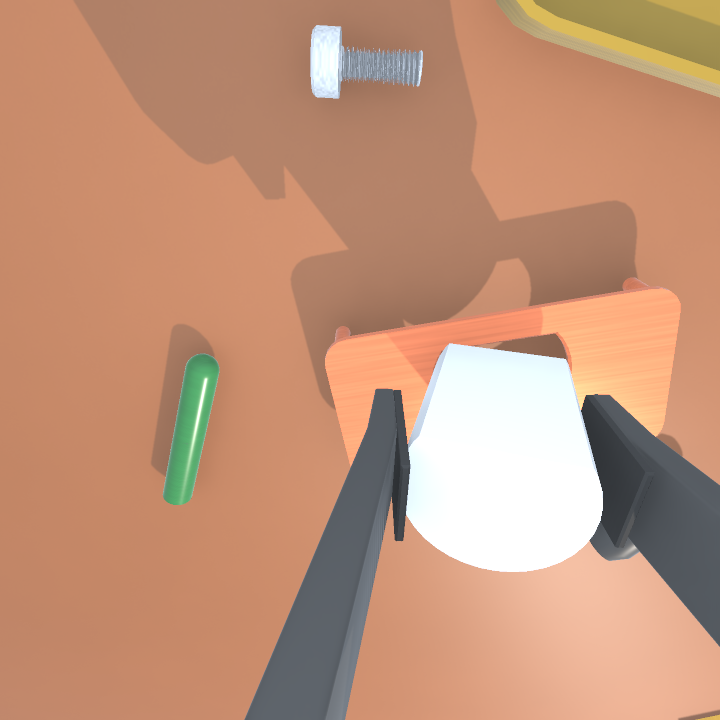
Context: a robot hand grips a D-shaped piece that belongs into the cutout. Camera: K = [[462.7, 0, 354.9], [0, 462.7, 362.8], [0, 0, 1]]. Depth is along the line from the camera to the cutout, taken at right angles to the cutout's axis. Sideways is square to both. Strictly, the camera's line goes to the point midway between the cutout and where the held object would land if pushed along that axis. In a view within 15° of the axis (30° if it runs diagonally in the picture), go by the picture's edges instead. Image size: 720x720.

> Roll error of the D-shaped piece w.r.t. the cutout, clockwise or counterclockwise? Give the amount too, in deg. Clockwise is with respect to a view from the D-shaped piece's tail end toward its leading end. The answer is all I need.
Clockwise, 12 deg

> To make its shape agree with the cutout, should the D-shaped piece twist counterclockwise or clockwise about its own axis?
Counterclockwise

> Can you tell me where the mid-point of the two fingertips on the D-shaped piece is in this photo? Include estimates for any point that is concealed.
x=486, y=426

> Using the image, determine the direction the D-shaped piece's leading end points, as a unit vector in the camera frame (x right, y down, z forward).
[0.29, -0.40, 0.87]

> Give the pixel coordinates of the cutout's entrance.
x=500, y=378

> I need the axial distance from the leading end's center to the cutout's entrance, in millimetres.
6.9 mm

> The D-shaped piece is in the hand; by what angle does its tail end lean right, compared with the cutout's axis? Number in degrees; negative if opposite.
-12

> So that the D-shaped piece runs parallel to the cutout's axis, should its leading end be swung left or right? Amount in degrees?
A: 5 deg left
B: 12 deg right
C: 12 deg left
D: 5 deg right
C

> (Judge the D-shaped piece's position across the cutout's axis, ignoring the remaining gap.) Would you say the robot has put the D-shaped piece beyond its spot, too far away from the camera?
No

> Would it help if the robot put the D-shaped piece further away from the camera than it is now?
Yes

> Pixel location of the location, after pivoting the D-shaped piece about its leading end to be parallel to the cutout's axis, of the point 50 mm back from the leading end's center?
x=560, y=510

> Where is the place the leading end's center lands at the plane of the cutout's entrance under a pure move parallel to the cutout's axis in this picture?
x=494, y=374

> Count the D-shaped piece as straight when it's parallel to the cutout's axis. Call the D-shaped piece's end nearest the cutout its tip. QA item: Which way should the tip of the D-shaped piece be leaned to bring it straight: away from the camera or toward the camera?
The tip should be leaned 11° toward the camera.

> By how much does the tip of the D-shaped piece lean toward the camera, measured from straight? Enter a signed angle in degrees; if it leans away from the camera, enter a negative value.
-11°

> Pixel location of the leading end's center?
x=499, y=385
